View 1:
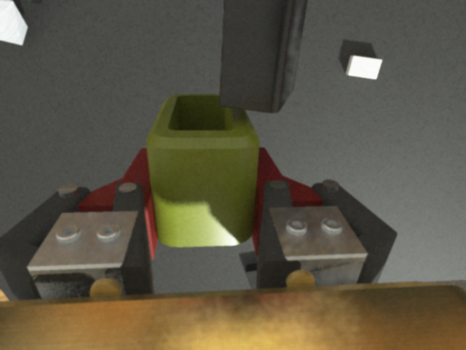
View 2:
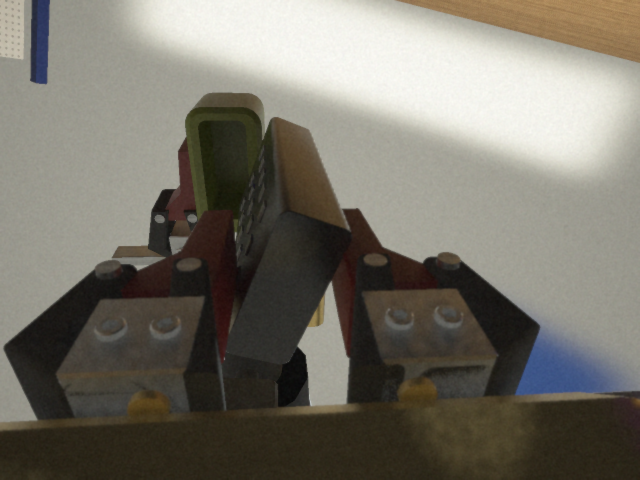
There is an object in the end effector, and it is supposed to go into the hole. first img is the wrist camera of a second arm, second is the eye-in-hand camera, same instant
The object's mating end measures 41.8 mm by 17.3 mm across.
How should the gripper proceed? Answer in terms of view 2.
Tilt the object's rear end 2.1° left, pivoting on its tip. Roll it 21.8° counterclockwise, as seen from its rear end. Shift the object 19.0 mm left and 6.4 mm away from the camera. Then push it straight in.
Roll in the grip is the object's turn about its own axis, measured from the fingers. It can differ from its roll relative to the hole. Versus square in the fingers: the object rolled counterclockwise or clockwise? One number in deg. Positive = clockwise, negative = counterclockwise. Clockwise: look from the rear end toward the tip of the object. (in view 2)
21.8
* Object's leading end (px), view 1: [261, 96]
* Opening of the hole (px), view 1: [201, 109]
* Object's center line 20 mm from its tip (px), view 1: [269, 29]
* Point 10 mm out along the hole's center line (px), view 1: [201, 77]
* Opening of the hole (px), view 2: [226, 173]
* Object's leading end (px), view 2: [274, 171]
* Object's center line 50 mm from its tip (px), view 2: [279, 228]
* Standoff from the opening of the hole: 4.1 mm
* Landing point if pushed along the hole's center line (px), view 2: [274, 167]
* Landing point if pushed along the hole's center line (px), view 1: [260, 108]
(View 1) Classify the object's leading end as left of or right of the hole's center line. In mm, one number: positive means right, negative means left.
19.7
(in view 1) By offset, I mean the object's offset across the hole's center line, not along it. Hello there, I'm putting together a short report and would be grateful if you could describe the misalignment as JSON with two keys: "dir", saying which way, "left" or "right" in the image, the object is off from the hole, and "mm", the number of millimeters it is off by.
{"dir": "right", "mm": 19.7}
